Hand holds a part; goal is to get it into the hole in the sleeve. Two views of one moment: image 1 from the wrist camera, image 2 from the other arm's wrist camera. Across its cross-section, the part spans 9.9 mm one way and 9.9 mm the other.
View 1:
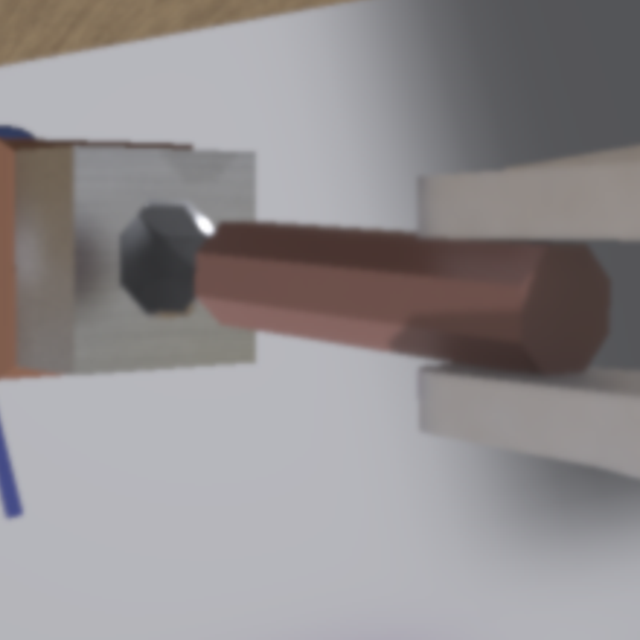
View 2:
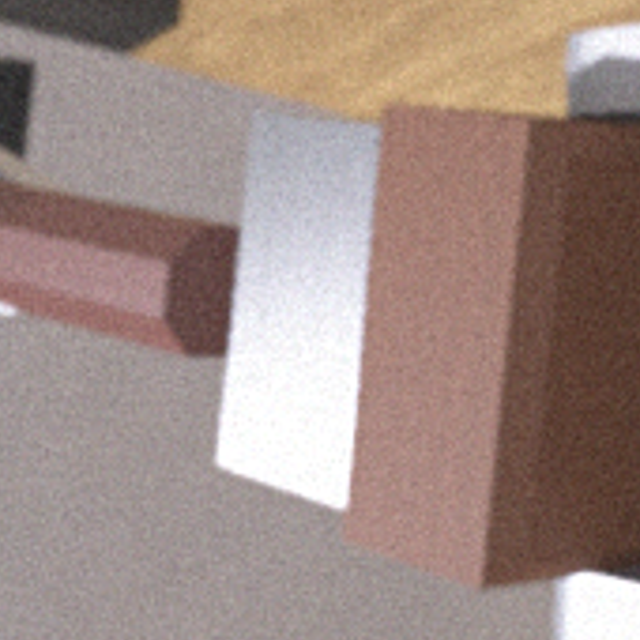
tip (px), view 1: (237, 272)
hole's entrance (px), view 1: (168, 259)
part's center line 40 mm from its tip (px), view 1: (562, 309)
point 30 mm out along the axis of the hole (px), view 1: (360, 264)
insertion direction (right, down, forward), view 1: [-0.59, 0.00, 0.81]
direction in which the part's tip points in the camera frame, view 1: [-0.59, -0.05, 0.81]
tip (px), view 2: (216, 291)
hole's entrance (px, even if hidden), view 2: (367, 287)
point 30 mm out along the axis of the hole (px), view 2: (116, 232)
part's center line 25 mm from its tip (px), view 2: (22, 246)
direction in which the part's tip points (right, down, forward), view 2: [0.67, 0.13, -0.73]
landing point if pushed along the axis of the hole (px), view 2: (353, 325)
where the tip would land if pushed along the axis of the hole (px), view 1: (148, 268)
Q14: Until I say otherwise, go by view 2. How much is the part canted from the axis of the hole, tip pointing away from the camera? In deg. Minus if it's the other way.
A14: 3
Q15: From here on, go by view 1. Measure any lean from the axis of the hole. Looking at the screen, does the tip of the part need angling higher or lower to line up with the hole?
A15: Lower
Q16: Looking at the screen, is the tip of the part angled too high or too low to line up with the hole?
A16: Too high
